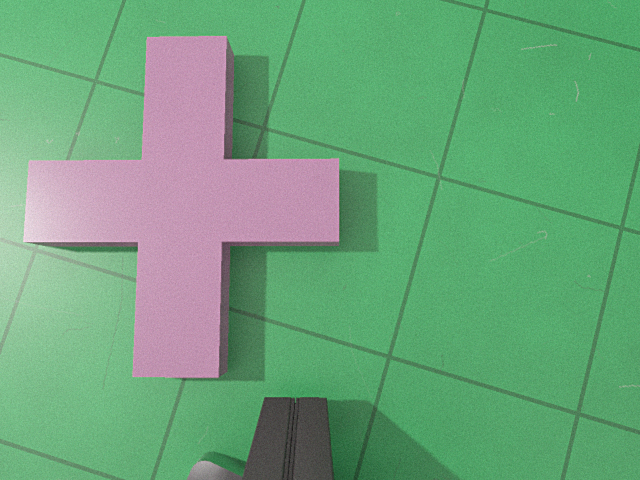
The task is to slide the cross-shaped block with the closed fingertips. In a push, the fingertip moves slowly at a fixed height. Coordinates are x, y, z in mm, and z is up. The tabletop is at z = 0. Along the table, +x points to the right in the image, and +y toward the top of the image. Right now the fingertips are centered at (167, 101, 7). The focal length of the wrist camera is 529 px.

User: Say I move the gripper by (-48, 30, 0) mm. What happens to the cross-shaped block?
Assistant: It slides, and turns clockwise by about 40° (seen from above).

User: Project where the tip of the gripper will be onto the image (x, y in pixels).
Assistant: (117, 303)

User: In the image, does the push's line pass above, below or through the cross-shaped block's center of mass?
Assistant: Below it
